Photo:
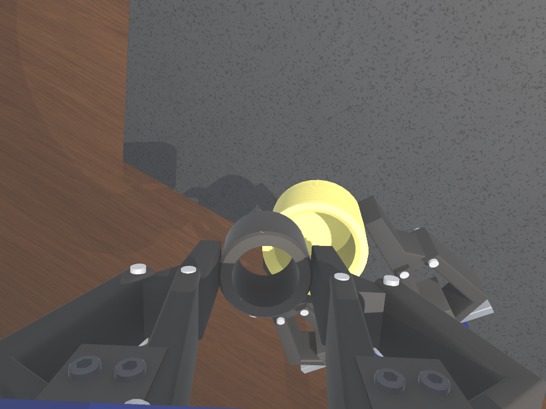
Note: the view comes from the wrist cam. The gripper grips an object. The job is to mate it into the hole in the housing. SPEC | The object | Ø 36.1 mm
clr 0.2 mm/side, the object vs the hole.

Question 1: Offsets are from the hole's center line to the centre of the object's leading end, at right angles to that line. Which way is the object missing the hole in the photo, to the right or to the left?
It's missing it to the left.
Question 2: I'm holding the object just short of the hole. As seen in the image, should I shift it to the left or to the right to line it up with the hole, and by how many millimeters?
To the right, 21.5 mm
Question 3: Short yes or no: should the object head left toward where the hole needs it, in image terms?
No
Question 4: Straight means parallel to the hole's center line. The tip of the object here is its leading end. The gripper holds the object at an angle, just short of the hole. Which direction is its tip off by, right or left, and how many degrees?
Left, 9 degrees
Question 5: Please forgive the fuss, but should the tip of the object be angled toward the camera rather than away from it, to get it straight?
Yes
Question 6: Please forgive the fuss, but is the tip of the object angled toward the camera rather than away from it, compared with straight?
No
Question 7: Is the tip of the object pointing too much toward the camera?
No
